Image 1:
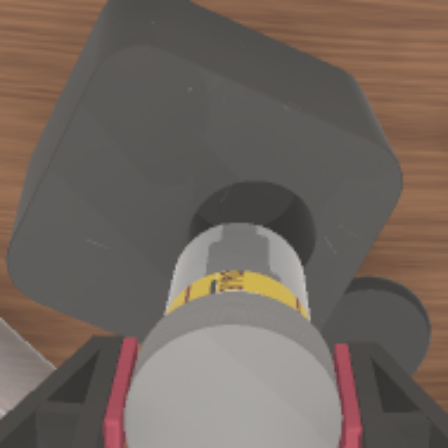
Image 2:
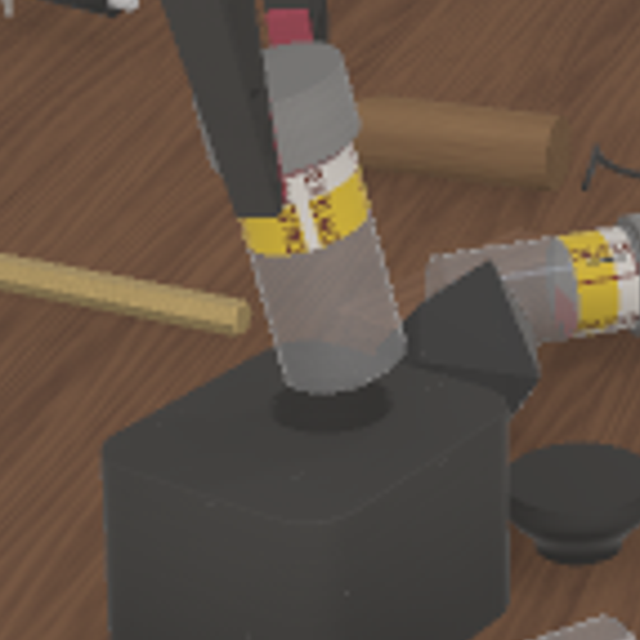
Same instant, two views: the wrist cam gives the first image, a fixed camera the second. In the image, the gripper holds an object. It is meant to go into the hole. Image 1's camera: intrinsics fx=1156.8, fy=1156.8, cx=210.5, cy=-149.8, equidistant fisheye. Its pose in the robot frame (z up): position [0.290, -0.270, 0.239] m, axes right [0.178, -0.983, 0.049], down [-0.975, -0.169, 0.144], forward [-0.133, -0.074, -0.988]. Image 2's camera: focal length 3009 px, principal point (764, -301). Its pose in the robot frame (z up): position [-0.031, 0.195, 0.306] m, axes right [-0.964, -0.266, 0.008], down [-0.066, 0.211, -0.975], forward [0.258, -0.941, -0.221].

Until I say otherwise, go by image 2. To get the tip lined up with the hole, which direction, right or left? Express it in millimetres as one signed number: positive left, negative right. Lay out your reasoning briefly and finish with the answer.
Tip at (346, 363), hole at (331, 404)
Gap along the axis ≈ 10.4 mm
Pushed straight in, it lands at (347, 412)
Its miss has a component of 16.1 px right
Scale that way ≈ 5.2 px/mm
Offset = 16.1 / 5.2 = 3.1 mm
So: 3.1
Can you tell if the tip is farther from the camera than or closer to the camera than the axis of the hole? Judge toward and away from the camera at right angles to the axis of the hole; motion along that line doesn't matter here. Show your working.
Image 2: tip at (346, 363), hole at (331, 404)
Image 1: tip at (238, 283), hole at (252, 238)
Let g be the gap along the axis, d the offset away from image 2's camera, and s the offset to the right in image 2
s ≈ 3.1 mm
In image 2 it looks 7.6 mm out along the axis: 0.9 g + 0.44 d = 7.6
In image 1 it looks -3.9 mm across the axis (right is positive): 1.0 d + 0.07 s = -3.9
Solving: g = 10.5 mm, d = -4.1 mm
So: closer
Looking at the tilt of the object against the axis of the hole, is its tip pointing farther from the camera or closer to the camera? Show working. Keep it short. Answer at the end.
If it were straight, the object would be seen about 65° from end-on
It's seen about 64° from end-on
Its back end leans 65 - 64 = 1° closer to the camera, so its tip points farther from the camera
So: farther
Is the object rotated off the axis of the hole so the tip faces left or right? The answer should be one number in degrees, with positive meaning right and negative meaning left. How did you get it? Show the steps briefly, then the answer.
Tip at (346, 363)
50 mm back along its center line: (282, 132)
If it were straight, that would be at (340, 120)
The difference has a component of 57.7 px left
At about 5.36 px/mm, that's 57.7 / 5.36 = 10.8 mm
Its back end leans asin(10.8 / 50) = 12° that way, so its tip points right
So: 12
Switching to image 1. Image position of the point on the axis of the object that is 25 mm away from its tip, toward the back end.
(237, 329)
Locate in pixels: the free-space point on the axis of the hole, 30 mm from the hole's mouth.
(267, 319)
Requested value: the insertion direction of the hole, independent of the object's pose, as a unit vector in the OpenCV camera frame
[-0.05, -0.14, 0.99]
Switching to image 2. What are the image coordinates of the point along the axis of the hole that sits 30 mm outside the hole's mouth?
(327, 261)
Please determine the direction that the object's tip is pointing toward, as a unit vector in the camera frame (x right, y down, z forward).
[0.20, 0.94, 0.28]
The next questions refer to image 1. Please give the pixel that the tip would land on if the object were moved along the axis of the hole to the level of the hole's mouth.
(235, 256)
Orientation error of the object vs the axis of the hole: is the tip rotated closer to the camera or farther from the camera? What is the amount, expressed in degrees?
12° farther
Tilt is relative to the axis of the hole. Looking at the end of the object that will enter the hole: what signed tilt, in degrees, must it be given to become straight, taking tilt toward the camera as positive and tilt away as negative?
12°
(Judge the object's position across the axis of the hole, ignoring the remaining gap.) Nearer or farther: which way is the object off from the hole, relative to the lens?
Farther
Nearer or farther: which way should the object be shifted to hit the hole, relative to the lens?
Nearer
